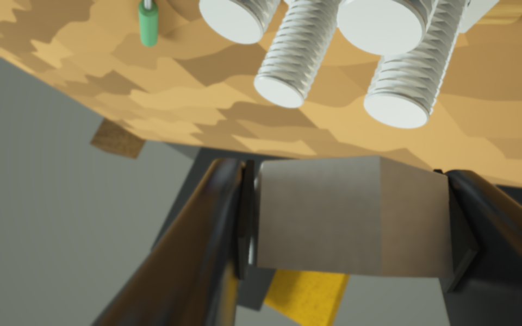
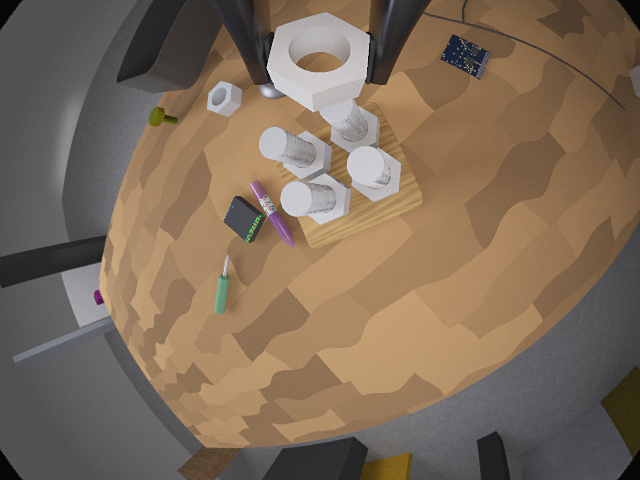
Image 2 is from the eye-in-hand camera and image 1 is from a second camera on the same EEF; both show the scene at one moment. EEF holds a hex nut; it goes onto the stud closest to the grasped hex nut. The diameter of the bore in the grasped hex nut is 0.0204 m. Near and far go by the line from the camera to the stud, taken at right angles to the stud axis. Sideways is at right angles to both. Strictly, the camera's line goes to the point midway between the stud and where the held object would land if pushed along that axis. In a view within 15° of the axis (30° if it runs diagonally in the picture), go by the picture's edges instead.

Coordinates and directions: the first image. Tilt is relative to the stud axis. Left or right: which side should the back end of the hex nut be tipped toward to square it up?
Left
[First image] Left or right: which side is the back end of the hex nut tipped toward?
Right
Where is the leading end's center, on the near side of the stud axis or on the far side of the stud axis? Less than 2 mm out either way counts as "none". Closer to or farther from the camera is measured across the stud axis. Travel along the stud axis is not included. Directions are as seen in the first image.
none
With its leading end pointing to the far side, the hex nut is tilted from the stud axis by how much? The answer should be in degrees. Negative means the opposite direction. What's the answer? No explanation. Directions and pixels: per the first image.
-3
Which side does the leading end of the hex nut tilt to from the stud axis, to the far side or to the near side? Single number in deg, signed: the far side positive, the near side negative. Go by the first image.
-3
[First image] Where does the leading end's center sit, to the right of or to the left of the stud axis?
Right
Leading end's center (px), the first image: (340, 178)
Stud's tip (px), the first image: (378, 28)
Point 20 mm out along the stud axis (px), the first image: (347, 107)
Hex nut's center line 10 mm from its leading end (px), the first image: (340, 230)
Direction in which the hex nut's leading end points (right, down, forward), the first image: [0.06, -0.97, 0.24]
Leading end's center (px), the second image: (319, 71)
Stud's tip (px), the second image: (335, 104)
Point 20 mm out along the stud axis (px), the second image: (323, 89)
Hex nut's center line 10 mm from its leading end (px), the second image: (319, 58)
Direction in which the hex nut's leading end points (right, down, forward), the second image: [0.00, -0.18, 0.98]
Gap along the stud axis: 34.8 mm
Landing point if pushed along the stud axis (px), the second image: (342, 103)
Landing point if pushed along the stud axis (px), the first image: (395, 33)
